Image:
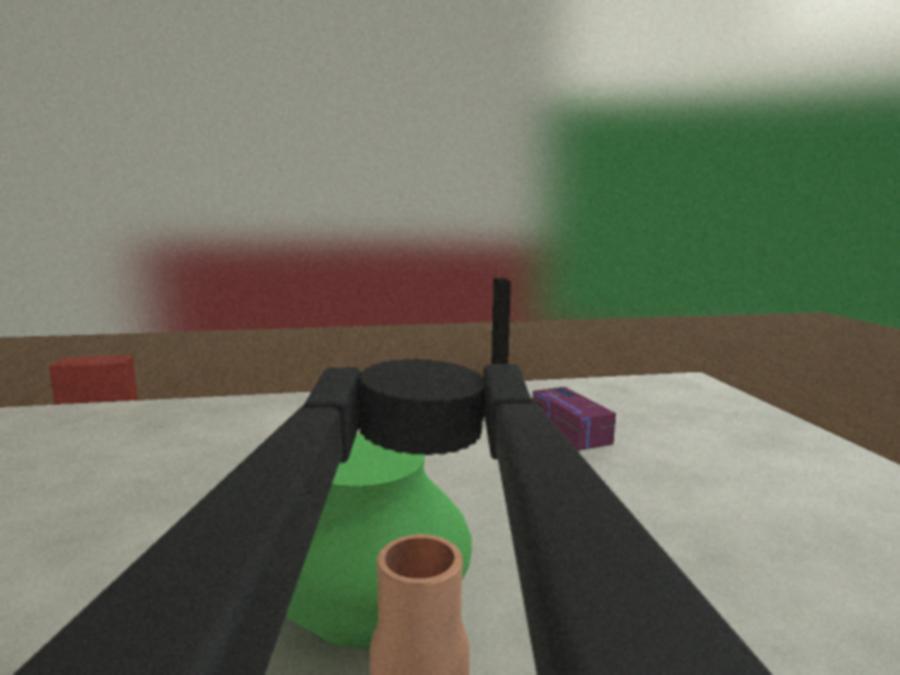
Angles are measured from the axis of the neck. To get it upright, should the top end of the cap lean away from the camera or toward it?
away
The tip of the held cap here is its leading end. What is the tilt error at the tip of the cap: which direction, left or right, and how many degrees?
Left, 3°
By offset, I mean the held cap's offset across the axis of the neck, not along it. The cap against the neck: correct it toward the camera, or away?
away
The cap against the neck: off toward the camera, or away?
toward the camera
